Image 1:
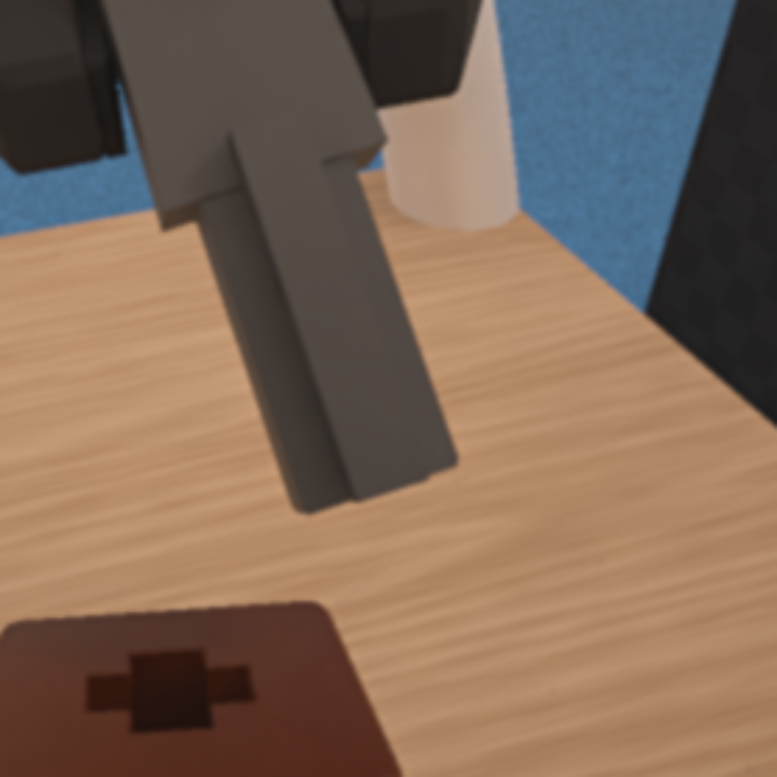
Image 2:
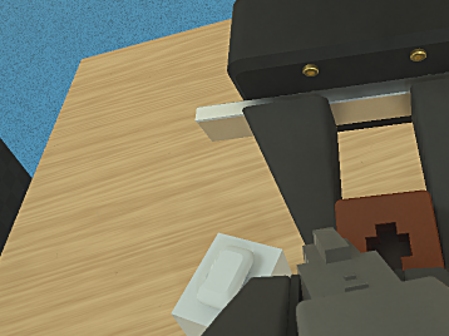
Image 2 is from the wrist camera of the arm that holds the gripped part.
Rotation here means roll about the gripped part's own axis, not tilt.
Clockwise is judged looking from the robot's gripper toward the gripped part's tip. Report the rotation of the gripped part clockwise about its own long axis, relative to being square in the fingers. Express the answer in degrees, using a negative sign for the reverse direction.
-5
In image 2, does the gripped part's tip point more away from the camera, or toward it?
away
